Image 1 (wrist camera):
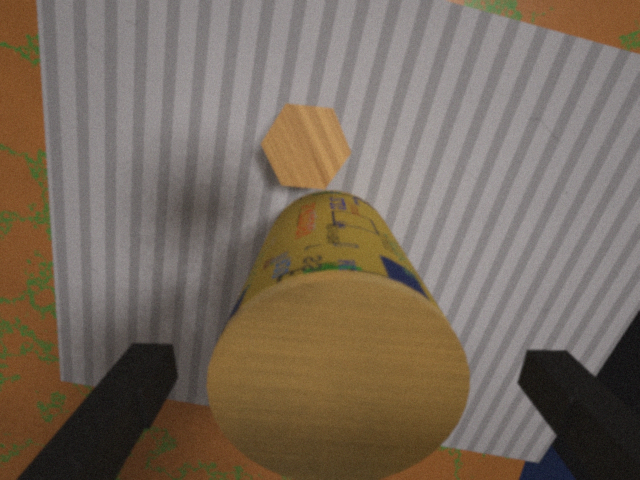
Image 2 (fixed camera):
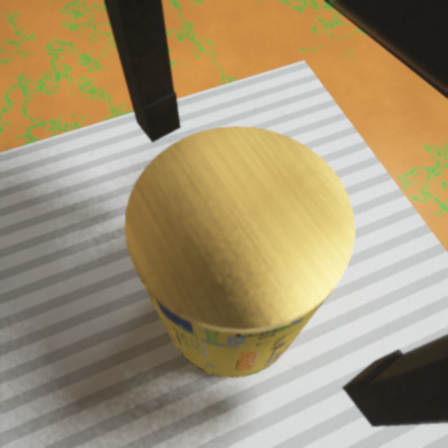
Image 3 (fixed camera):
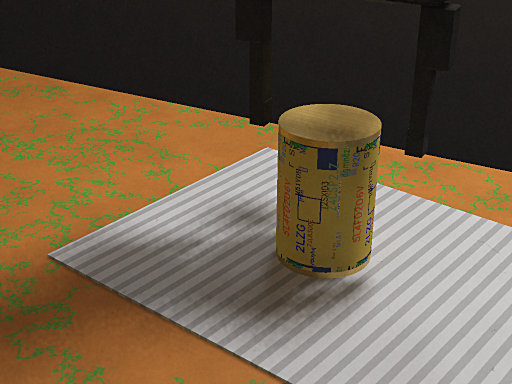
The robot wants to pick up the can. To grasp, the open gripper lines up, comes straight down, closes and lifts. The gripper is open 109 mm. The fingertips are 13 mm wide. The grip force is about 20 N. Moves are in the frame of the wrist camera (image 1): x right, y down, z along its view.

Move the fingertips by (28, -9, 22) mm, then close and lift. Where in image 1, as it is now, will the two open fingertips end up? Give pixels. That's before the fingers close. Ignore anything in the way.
(274, 315) and (557, 320)

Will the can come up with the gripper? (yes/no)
no

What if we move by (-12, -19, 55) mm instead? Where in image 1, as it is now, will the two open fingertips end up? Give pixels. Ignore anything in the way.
(200, 279) and (425, 283)
